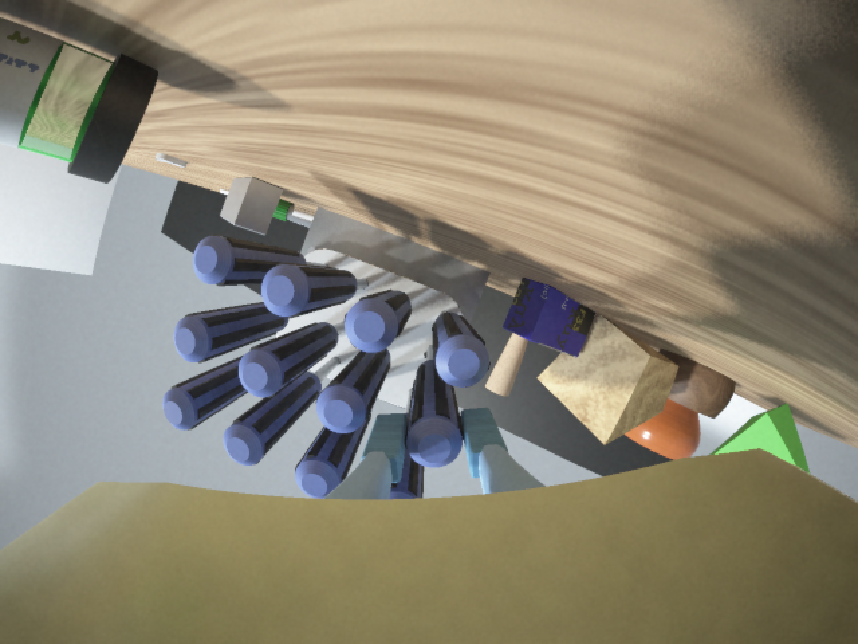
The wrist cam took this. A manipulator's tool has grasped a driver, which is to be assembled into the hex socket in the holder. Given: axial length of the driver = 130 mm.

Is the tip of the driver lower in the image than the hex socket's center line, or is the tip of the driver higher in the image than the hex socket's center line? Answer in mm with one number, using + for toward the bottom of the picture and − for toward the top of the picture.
-4.0
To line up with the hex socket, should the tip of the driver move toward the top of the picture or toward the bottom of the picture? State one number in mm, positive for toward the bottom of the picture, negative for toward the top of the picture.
4.0
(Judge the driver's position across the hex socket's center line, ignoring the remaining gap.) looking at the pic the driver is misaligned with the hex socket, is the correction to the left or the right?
to the left
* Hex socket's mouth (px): (428, 354)
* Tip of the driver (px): (431, 348)
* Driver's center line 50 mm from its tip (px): (432, 369)
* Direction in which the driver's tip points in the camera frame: [0.00, -0.12, 0.99]
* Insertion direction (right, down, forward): [0.00, -0.12, 0.99]
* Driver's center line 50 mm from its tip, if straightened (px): (432, 369)
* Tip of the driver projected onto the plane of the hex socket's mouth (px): (431, 348)
